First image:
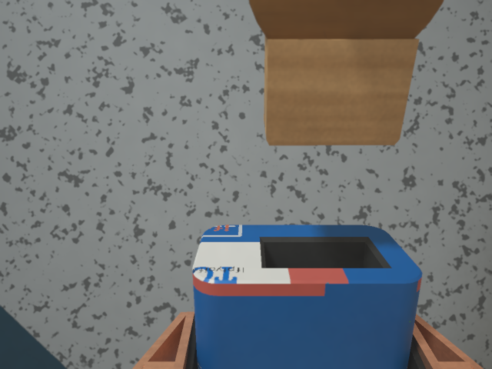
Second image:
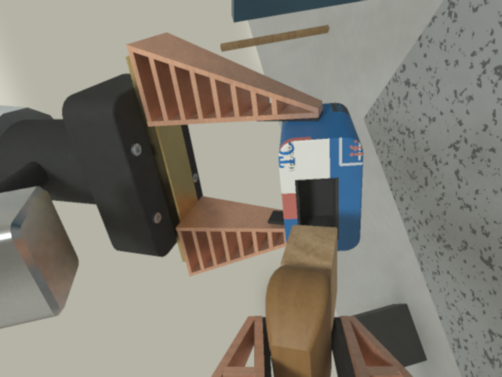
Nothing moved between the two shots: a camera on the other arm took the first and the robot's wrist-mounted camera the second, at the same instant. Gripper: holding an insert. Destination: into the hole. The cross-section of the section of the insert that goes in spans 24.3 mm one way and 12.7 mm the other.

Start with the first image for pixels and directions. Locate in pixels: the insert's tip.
(325,134)
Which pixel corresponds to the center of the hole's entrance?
(319,251)
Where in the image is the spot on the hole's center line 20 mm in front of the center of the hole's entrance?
(325,165)
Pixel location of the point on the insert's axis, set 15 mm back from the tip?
(333,55)
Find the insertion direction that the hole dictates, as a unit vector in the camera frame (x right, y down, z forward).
[0.00, 0.96, 0.30]
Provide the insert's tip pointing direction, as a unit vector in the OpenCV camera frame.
[0.00, 0.89, 0.45]
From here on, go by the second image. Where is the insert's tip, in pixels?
(316,257)
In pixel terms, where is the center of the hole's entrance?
(317,210)
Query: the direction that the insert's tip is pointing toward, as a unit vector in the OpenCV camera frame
[0.27, -0.51, 0.82]
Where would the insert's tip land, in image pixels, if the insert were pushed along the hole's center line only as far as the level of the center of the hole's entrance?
(312,209)
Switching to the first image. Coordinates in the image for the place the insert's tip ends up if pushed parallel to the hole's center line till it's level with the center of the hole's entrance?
(318,254)
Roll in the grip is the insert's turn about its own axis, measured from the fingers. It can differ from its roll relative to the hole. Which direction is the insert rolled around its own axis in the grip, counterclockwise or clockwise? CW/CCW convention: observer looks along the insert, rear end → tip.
Counterclockwise
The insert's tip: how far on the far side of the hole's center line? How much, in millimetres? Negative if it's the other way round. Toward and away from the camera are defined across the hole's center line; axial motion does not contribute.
-1.8
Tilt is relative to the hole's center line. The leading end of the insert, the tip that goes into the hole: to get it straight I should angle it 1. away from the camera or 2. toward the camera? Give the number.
2
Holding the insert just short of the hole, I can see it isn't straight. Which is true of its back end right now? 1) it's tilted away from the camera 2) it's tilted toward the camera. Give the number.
2
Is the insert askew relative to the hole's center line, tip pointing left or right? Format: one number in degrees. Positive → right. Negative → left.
-1.8
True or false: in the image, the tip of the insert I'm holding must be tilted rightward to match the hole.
True
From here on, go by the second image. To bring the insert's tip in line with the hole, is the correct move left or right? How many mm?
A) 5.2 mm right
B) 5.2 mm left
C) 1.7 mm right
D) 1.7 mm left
C
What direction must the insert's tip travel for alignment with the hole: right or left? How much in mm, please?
1.7 mm right
